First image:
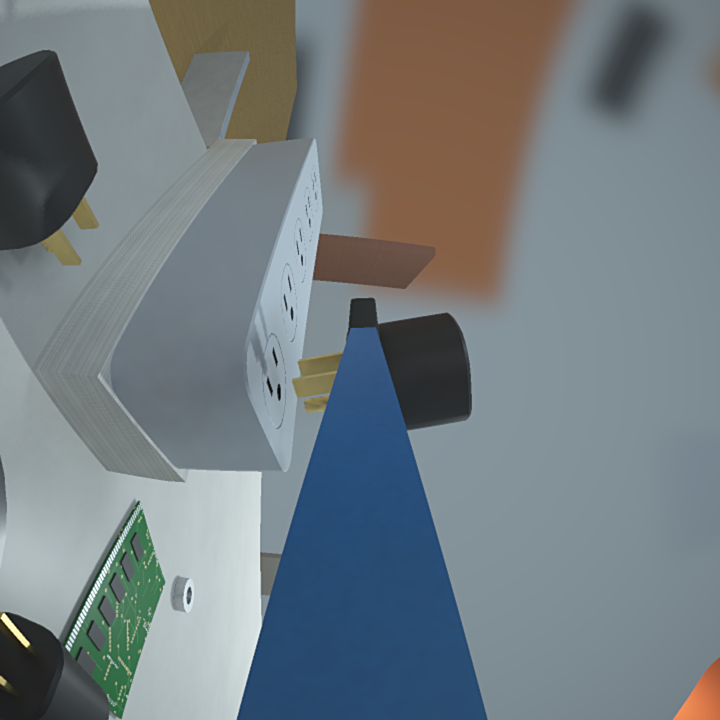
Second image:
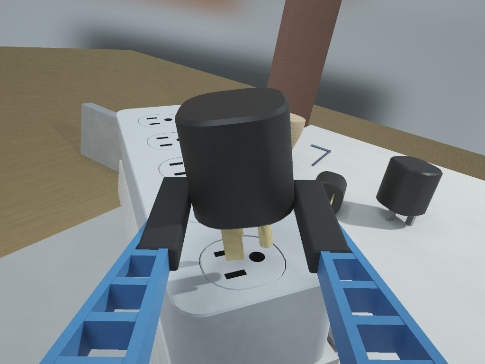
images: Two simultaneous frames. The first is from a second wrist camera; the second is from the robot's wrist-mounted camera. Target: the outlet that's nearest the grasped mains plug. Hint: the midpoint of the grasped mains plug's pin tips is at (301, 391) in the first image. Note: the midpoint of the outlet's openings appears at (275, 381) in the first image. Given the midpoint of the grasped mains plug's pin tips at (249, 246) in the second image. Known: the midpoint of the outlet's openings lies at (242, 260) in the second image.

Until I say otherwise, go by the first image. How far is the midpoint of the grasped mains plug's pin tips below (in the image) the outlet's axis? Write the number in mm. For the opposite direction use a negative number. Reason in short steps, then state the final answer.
Tip at (301, 391), outlet at (275, 381)
Gap along the axis ≈ 8.9 mm
Pushed straight in, it lands at (274, 392)
Its miss has a component of 10.9 px down in the image
Scale that way ≈ 3.0 px/mm
Offset = 10.9 / 3.0 = 3.6 mm
Answer: 3.6
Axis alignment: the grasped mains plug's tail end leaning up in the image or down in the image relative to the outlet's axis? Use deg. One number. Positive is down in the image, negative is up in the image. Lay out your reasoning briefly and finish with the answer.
Tip at (301, 391)
50 mm back along its center line: (453, 366)
If it were straight, that would be at (453, 385)
The difference has a component of 19.3 px up in the image
At about 3.08 px/mm, that's 19.3 / 3.08 = 6.3 mm
Its tail end leans asin(6.3 / 50) = 7° that way, so its tip points down in the image
Answer: -7
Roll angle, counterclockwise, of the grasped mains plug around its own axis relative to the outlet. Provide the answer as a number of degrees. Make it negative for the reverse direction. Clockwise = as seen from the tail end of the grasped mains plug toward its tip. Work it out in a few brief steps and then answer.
Across its tip, its midline runs from (294, 369) to (307, 411)
Matched to the outlet, that would run from (293, 375) to (308, 405)
So it's rolled about 21° clockwise
Answer: -21
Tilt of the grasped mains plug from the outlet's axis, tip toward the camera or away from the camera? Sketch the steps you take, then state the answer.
Tip at (301, 391)
50 mm back along its center line: (453, 366)
If it were straight, that would be at (453, 385)
The difference has a component of 2.2 px toward the camera
At about 0.67 px/mm, that's 2.2 / 0.67 = 3.3 mm
Its tail end leans asin(3.3 / 50) = 4° that way, so its tip points away from the camera
Answer: away
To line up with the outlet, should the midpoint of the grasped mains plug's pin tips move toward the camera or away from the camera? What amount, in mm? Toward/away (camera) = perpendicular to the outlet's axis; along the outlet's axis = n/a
away, 1.6 mm
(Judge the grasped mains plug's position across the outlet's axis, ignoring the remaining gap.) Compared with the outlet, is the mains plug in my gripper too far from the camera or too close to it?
It's too close to the camera.
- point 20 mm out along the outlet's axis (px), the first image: (334, 379)
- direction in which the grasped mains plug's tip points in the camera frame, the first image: [-0.98, 0.16, 0.07]
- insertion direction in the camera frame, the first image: [-1.00, 0.04, 0.01]
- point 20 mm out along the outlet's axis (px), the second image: (244, 215)
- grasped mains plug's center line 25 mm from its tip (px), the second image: (242, 184)
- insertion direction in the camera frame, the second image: [-0.03, 0.88, 0.47]
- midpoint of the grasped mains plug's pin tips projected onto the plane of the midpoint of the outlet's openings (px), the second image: (248, 266)
